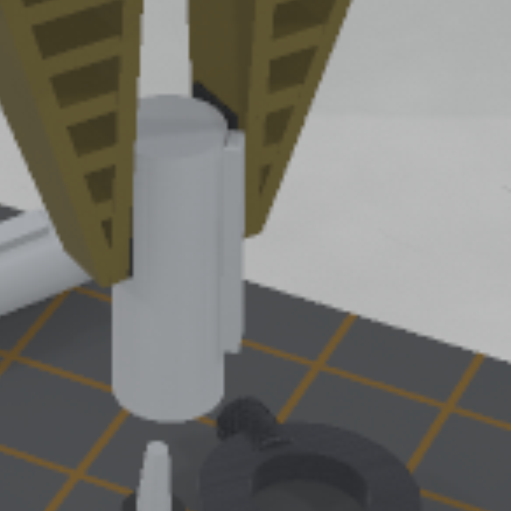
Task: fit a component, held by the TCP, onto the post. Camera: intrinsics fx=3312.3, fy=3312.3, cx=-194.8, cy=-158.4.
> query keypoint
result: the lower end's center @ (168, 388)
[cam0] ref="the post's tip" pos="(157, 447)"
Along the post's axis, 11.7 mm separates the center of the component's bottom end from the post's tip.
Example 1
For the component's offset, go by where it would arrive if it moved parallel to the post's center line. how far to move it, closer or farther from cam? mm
farther, 1.4 mm

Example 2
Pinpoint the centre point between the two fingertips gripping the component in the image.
(163, 241)

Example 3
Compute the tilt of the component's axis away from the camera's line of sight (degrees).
52

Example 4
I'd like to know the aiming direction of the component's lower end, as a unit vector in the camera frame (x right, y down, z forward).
[0.05, 0.88, 0.47]

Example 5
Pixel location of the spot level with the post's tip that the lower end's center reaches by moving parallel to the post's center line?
(163, 454)

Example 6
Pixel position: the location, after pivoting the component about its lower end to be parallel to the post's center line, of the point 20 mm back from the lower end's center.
(176, 272)

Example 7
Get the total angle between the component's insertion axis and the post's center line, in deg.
3
